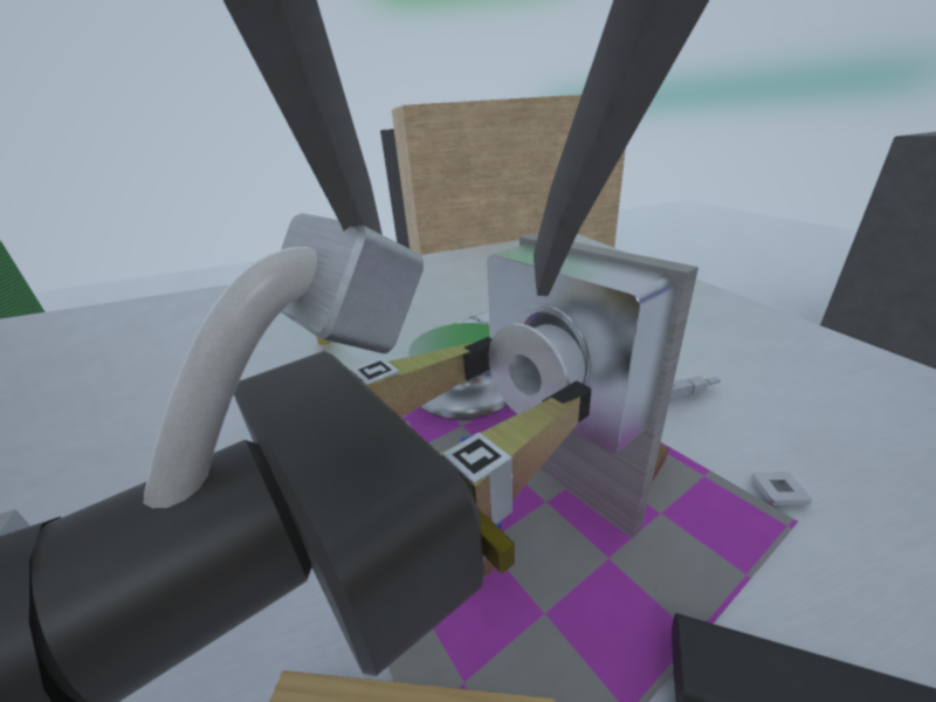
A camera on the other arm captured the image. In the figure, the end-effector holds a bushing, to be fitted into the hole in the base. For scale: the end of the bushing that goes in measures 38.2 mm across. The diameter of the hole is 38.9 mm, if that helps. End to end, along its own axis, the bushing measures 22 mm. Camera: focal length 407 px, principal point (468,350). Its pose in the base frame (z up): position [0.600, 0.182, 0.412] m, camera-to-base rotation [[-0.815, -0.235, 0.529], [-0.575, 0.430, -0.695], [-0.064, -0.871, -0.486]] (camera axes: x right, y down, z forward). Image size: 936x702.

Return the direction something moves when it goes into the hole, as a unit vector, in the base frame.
[-0.29, -0.96, 0.00]
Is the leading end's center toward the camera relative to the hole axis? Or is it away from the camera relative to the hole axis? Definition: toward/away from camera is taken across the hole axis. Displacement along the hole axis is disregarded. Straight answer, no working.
toward
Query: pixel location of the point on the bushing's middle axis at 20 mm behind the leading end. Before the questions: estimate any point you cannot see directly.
(527,373)
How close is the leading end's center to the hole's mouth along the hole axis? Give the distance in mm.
2.1 mm
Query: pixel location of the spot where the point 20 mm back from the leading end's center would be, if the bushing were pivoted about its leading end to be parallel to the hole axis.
(526,374)
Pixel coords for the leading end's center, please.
(553,359)
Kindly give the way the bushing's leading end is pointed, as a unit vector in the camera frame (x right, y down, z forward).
[0.76, -0.33, 0.56]
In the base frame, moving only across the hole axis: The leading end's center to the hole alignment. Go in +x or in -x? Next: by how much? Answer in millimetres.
+x, 4.6 mm
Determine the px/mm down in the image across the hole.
1.9
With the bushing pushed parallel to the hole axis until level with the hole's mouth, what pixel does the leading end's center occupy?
(556,358)
